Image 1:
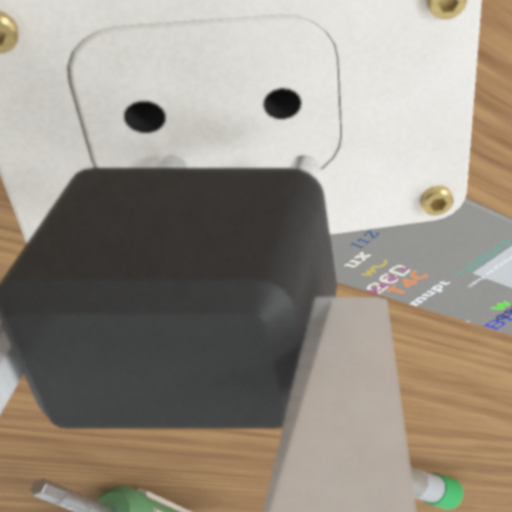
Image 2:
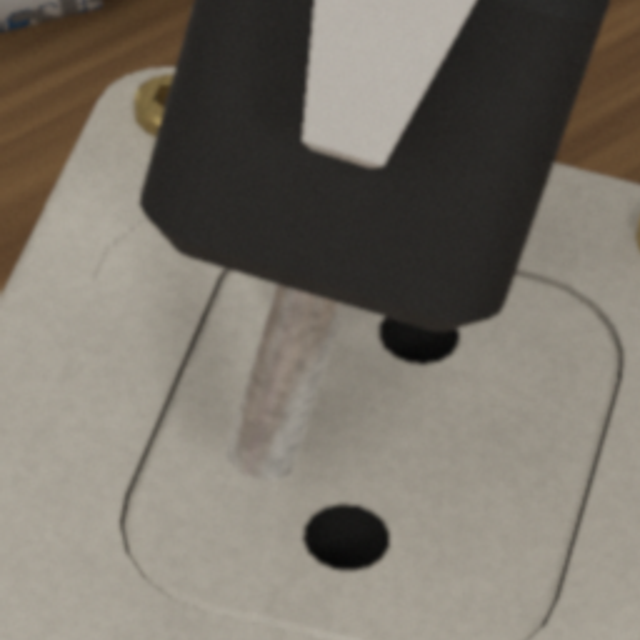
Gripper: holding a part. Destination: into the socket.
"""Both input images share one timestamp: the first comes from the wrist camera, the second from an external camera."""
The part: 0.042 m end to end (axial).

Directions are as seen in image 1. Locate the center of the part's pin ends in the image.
(240, 165)
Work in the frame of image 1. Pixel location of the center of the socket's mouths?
(215, 110)
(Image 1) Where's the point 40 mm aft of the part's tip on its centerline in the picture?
(158, 362)
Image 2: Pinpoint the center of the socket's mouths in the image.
(384, 432)
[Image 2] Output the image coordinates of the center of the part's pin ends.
(283, 386)
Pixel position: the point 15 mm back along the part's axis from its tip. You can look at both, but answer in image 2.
(342, 198)
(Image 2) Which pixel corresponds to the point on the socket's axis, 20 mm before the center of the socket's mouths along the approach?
(413, 230)
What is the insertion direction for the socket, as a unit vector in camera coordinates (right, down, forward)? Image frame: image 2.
[-0.25, 0.68, 0.70]
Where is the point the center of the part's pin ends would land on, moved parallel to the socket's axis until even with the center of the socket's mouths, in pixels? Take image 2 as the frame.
(278, 434)
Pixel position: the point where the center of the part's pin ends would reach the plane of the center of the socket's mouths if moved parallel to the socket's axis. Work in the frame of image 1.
(237, 145)
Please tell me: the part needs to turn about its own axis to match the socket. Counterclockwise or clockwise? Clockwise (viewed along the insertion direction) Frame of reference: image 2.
Clockwise
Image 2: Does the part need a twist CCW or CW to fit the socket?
It needs a 3.6° twist CW.
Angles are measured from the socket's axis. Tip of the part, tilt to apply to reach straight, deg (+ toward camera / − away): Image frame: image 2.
-15.6°
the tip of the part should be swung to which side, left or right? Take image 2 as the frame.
right
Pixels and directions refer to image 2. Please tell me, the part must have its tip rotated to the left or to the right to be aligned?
To the right.
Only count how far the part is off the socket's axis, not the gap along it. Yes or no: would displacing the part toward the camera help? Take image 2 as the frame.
No
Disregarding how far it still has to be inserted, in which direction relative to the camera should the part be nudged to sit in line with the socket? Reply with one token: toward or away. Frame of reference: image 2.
away
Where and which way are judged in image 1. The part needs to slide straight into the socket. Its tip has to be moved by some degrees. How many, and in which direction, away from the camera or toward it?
5.9 degrees, toward the camera.
